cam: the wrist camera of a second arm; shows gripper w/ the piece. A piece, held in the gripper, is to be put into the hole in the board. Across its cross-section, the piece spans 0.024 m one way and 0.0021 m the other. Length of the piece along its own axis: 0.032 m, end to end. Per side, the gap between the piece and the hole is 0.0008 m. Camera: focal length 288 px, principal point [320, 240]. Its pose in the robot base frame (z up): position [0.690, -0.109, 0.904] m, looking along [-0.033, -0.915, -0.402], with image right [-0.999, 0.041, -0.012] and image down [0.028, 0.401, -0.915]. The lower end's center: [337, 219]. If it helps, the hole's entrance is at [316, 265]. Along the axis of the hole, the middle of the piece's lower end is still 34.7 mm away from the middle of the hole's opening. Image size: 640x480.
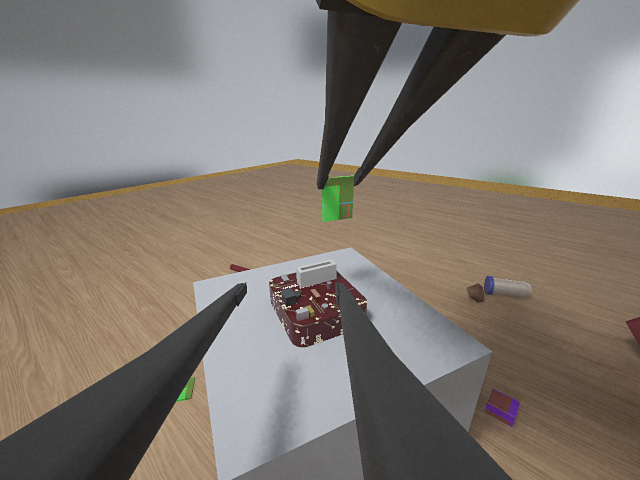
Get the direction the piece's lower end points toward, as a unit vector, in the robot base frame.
[0.01, 0.01, -1.00]
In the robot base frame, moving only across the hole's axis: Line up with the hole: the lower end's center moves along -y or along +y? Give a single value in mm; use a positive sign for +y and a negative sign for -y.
8
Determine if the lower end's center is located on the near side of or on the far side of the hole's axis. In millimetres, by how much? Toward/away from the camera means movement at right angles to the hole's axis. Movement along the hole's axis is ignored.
Far side, 9 mm
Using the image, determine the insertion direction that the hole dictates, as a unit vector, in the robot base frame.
[0.00, 0.00, -1.00]
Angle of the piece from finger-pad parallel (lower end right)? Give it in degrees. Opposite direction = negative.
-1
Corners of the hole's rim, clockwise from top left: [300, 268], [330, 261], [332, 263], [302, 270]
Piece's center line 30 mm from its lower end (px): [338, 179]
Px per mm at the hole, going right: 1.3
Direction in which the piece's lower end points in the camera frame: [0.00, 0.92, 0.39]
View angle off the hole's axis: 61°
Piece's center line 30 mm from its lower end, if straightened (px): [338, 179]
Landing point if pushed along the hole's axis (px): [336, 260]
